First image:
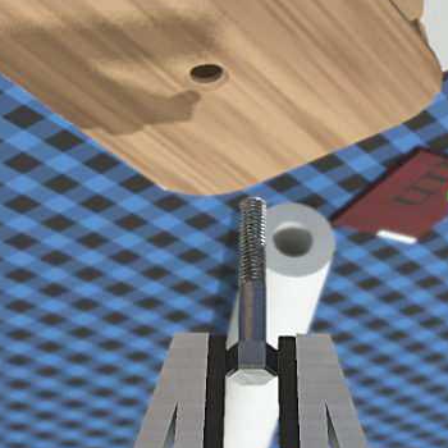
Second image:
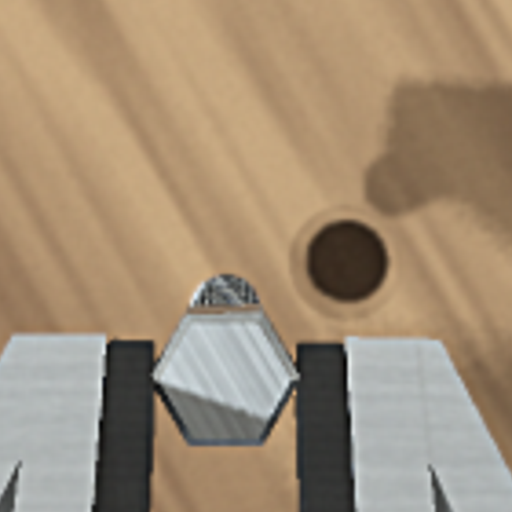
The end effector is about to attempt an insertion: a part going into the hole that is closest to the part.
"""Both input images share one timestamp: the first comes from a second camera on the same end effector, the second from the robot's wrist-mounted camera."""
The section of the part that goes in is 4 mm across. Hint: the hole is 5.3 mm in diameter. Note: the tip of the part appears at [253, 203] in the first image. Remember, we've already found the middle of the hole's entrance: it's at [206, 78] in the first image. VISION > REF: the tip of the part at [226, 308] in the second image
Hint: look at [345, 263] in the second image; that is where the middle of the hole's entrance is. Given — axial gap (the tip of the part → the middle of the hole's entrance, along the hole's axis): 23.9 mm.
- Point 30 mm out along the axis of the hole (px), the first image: [224, 243]
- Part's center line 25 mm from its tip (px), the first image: [252, 363]
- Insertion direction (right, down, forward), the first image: [-0.11, -0.80, 0.58]
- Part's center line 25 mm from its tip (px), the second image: [225, 374]
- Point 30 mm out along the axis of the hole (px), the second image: [300, 317]
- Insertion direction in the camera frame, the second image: [0.12, 0.06, 0.99]
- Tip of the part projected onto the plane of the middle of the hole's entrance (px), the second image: [270, 266]
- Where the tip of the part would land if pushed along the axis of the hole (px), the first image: [236, 74]

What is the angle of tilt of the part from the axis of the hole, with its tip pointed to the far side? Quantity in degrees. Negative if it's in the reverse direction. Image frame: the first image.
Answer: +1

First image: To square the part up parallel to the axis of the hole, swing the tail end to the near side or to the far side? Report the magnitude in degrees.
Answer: Far side, 1°

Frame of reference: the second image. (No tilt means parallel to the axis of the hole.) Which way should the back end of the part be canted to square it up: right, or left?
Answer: It should be canted left.
